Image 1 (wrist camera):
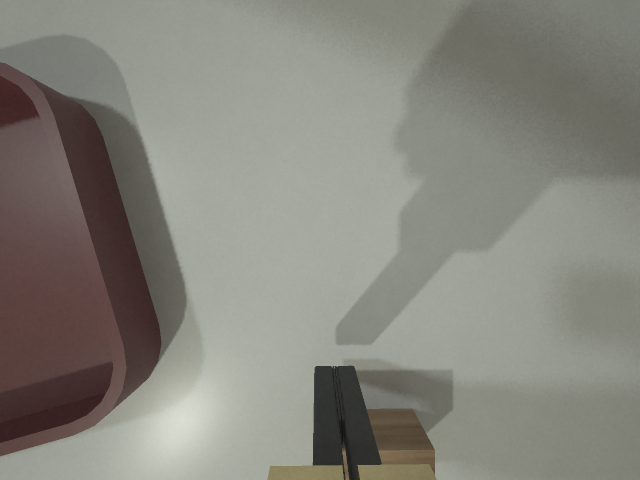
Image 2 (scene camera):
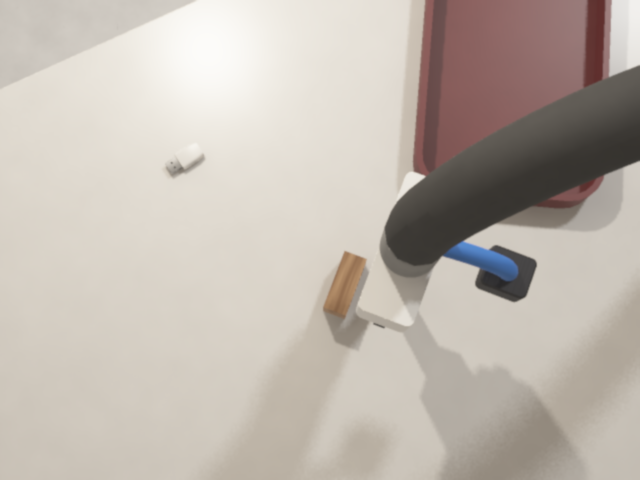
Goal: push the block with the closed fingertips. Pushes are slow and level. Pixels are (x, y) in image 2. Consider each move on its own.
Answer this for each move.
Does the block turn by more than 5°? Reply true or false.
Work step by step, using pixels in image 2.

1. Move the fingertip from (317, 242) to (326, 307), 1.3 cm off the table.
Center of mass: (344, 285)
Looking along the push, its line passes 1.9 cm right of the center of mass.
Pushing on the right turns it counterclockwise.
Answer: true

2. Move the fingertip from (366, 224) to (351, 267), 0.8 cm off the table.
Center of mass: (344, 285)
The line of the push goes through the center of mass.
That leaves almost no lever to turn it.
Answer: false
